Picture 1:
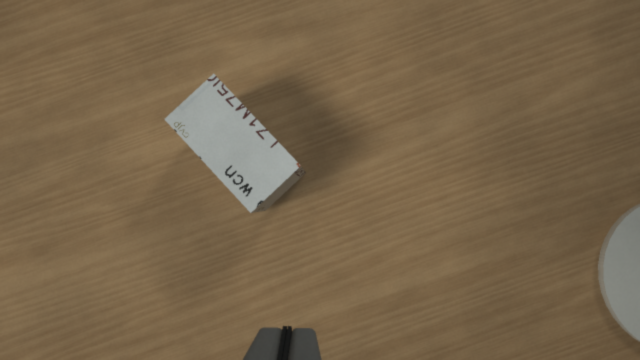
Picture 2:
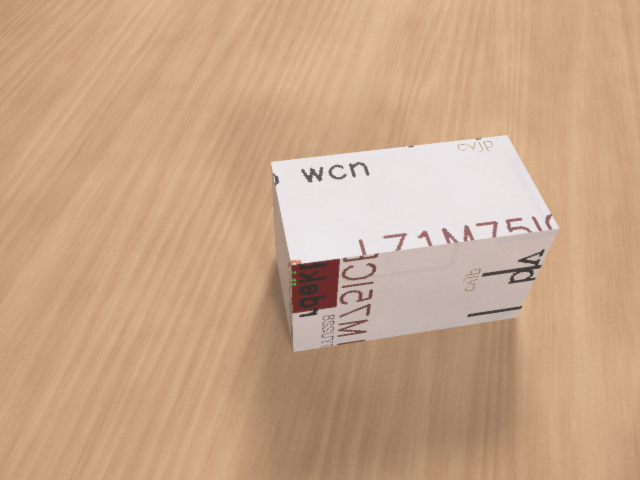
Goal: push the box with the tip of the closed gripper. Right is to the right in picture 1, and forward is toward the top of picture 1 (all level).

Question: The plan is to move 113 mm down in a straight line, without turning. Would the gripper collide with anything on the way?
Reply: No.
